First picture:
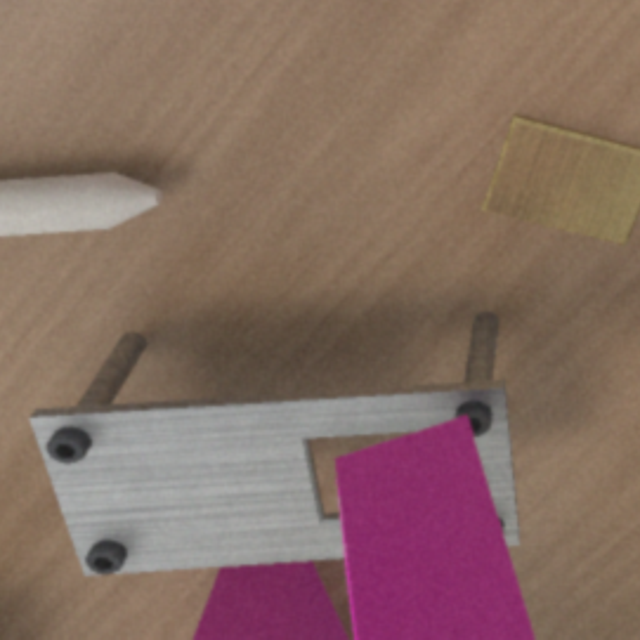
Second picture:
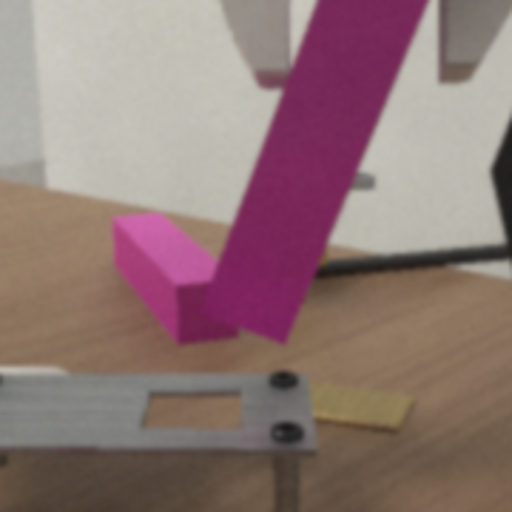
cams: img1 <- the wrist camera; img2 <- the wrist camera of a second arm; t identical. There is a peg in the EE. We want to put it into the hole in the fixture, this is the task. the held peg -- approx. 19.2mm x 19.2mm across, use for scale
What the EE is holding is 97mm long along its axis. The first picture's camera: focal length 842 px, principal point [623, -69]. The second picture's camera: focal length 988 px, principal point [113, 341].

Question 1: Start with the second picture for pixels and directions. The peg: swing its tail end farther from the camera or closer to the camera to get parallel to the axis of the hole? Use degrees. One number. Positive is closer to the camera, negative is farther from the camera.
-1

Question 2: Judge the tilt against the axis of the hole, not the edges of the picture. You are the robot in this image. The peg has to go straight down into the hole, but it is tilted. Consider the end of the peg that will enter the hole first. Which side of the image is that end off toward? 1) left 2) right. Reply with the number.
1

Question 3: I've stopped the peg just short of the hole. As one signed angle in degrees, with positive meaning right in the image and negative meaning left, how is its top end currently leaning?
21°

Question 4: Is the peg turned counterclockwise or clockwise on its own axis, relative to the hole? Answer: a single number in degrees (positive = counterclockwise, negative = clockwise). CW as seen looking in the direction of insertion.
-4

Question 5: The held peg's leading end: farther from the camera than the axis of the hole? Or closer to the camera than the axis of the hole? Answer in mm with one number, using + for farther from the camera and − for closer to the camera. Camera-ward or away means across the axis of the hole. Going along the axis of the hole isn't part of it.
+16

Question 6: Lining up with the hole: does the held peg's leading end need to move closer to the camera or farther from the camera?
Closer

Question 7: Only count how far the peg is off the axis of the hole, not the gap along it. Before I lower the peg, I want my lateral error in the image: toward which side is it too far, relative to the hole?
The right.

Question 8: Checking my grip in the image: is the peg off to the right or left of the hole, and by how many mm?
Right, 11 mm
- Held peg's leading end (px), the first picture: [405, 484]
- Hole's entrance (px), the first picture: [371, 478]
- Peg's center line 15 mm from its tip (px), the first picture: [425, 579]
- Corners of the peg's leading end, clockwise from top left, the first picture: [334, 458], [467, 414], [470, 507], [343, 554]
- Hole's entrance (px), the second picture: [193, 407]
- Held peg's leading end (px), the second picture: [245, 315]
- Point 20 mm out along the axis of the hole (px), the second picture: [190, 317]
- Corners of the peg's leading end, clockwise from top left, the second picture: [208, 288], [288, 317], [285, 345], [198, 313]
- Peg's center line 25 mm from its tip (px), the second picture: [287, 209]
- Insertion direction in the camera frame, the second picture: [0.05, 0.94, 0.34]
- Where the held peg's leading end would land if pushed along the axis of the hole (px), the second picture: [245, 377]
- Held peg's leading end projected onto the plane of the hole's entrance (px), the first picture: [422, 401]
